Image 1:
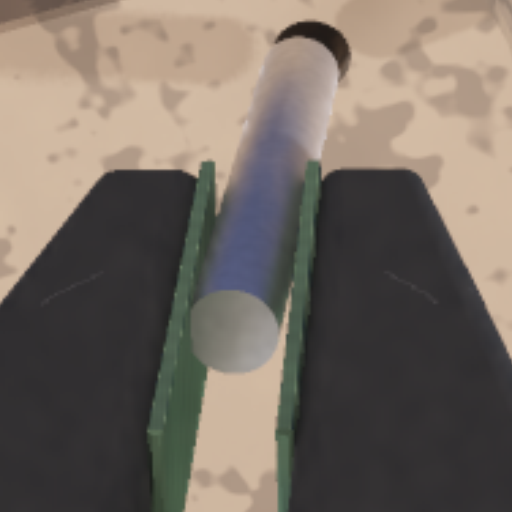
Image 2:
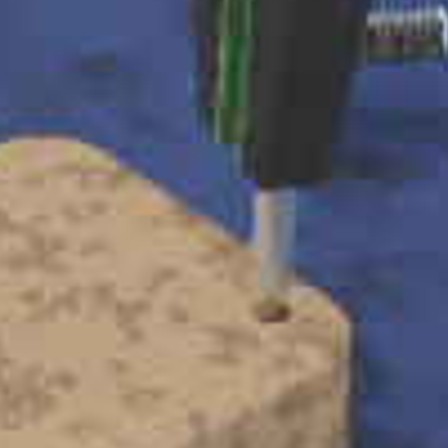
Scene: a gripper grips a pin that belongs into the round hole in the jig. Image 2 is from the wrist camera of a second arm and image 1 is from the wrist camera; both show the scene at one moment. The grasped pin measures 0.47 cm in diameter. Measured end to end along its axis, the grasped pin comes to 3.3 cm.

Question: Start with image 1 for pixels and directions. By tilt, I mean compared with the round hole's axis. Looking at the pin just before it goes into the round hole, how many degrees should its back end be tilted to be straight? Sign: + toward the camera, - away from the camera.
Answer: -5°

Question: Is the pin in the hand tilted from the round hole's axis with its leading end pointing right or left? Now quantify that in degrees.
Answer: right, 4 deg

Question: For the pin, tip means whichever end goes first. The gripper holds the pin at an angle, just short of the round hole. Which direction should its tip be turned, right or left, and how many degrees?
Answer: Left, 4 degrees

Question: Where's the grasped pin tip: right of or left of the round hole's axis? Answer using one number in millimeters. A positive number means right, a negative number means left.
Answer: -0.6

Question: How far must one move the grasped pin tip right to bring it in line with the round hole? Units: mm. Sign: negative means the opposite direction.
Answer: 0.6

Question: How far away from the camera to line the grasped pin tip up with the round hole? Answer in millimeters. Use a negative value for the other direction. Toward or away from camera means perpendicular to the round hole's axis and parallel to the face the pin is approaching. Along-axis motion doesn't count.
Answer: 0.3
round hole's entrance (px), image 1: [311, 56]
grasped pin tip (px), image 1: [300, 73]
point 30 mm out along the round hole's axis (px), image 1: [284, 327]
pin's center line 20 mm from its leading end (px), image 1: [261, 218]
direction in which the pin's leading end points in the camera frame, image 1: [0.06, -0.36, 0.93]
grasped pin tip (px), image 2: [271, 287]
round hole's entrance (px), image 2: [270, 310]
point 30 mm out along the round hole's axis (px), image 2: [269, 76]
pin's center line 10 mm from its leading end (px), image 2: [276, 210]
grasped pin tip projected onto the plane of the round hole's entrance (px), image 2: [271, 307]
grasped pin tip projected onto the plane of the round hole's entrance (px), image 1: [302, 51]

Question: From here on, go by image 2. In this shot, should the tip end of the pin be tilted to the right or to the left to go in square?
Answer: It should be tilted to the right.

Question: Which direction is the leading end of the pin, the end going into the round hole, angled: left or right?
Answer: left
